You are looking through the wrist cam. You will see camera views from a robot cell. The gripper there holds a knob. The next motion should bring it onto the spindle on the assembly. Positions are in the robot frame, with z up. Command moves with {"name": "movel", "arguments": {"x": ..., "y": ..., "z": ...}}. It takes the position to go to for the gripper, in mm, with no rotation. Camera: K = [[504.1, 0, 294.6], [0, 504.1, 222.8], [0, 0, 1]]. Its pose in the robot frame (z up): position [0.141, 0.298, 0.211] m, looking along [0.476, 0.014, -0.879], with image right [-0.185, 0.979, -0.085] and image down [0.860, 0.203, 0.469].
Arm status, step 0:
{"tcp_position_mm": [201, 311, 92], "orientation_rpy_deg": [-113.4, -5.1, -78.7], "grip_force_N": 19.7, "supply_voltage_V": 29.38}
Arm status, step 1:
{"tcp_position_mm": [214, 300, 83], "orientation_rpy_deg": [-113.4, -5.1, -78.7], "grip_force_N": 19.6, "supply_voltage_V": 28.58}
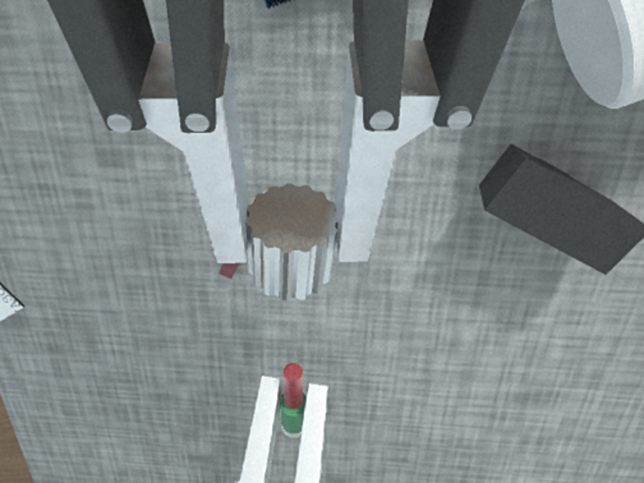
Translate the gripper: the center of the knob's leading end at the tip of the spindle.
{"name": "movel", "arguments": {"x": 277, "y": 311, "z": 62}}

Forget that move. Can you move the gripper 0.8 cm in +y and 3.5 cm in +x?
{"name": "movel", "arguments": {"x": 249, "y": 308, "z": 83}}

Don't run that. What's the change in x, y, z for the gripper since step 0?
[13, -11, -9]
